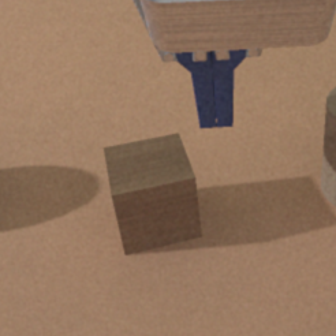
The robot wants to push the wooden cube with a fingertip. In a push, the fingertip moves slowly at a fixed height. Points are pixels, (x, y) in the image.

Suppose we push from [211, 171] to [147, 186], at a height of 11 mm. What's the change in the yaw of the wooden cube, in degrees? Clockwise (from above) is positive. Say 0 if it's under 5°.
-51
